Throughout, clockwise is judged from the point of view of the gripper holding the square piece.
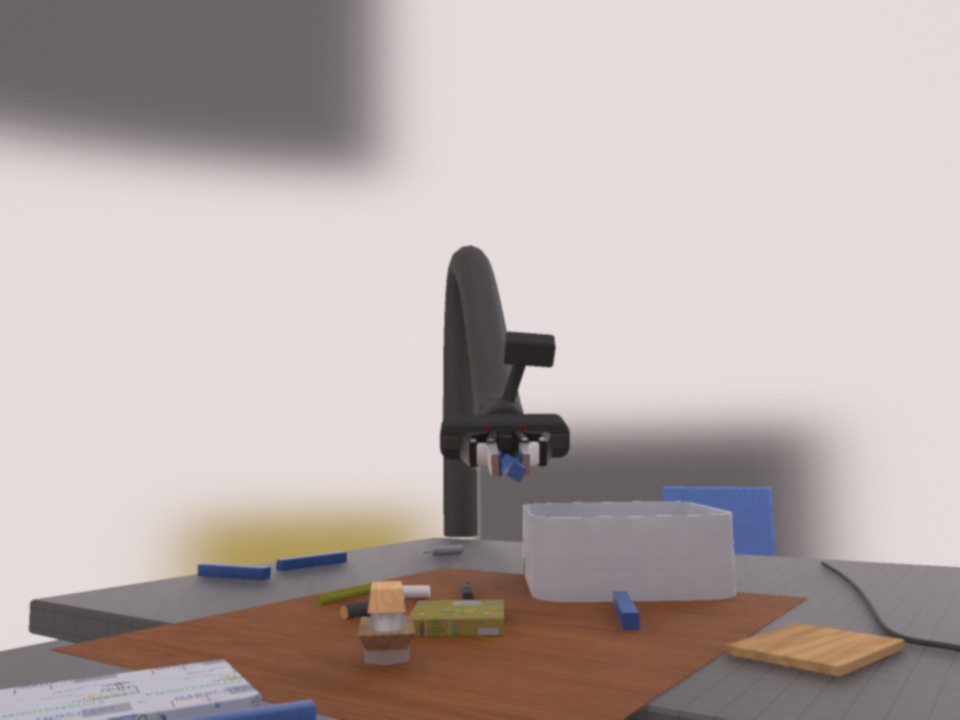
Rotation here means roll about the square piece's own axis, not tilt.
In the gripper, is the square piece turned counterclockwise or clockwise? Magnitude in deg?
32° counterclockwise
